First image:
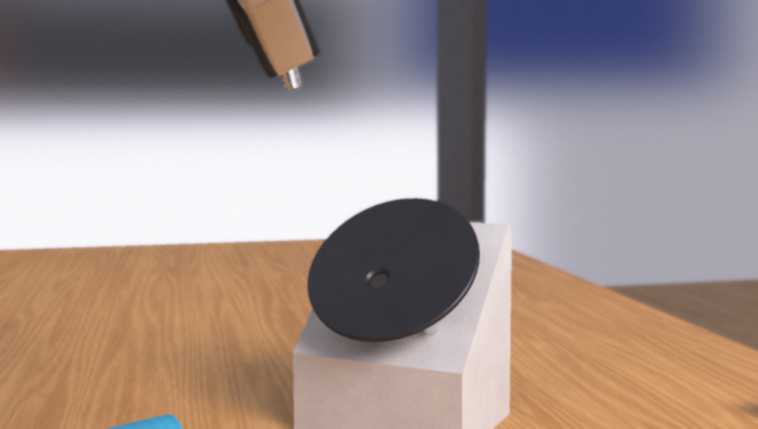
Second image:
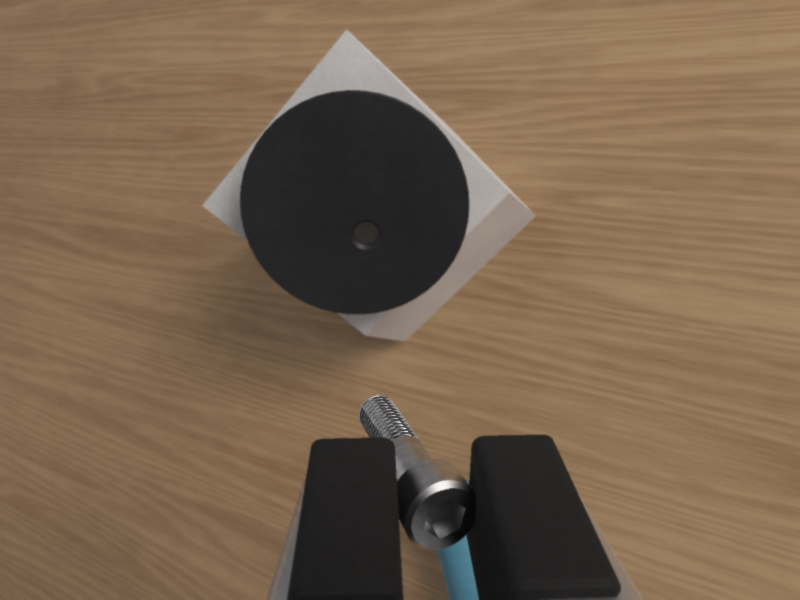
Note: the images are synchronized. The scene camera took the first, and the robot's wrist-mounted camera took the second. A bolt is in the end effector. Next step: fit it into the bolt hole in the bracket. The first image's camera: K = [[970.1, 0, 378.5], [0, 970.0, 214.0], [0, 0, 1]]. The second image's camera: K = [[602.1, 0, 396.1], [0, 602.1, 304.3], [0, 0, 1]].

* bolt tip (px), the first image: (292, 83)
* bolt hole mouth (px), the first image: (377, 278)
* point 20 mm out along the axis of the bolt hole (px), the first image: (357, 238)
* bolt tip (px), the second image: (376, 411)
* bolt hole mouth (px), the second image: (366, 234)
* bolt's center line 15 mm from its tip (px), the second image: (415, 473)
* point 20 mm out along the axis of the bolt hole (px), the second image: (365, 261)
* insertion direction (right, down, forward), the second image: [-0.04, -0.41, 0.91]
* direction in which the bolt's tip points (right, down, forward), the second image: [-0.32, -0.29, 0.90]
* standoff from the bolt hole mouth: 83.9 mm
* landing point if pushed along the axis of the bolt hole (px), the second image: (374, 224)
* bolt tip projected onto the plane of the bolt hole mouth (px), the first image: (387, 278)
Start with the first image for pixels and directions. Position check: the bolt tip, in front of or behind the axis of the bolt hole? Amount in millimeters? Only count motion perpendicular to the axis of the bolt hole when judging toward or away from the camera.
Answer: 2.0 mm in front
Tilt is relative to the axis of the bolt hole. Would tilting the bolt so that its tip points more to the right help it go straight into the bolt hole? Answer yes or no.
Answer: yes
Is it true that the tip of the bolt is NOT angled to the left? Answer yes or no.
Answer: no
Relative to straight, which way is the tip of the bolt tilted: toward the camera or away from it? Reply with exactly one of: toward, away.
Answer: away
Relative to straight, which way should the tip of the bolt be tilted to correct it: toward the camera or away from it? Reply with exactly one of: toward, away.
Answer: toward
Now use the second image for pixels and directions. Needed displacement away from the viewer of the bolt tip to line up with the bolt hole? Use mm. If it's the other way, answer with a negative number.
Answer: 2.8
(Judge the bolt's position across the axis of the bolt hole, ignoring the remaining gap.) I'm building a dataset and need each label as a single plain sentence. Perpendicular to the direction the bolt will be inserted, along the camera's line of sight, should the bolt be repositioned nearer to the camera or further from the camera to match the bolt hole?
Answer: It should be repositioned further from the camera.
